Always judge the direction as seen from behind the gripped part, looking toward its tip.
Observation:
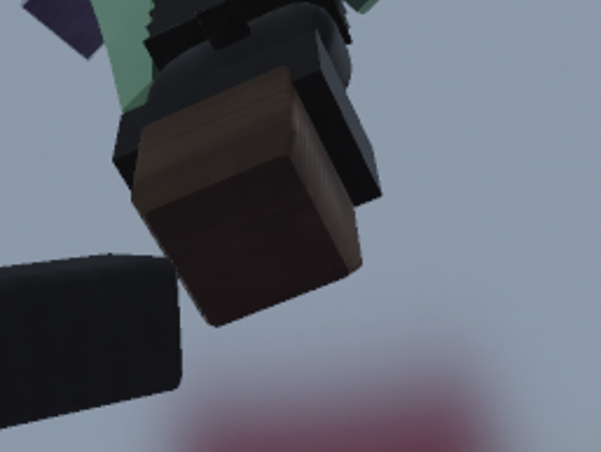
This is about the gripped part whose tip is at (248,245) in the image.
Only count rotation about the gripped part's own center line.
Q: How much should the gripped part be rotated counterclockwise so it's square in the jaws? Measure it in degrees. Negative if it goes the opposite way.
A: -21.4
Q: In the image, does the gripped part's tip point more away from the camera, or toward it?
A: toward
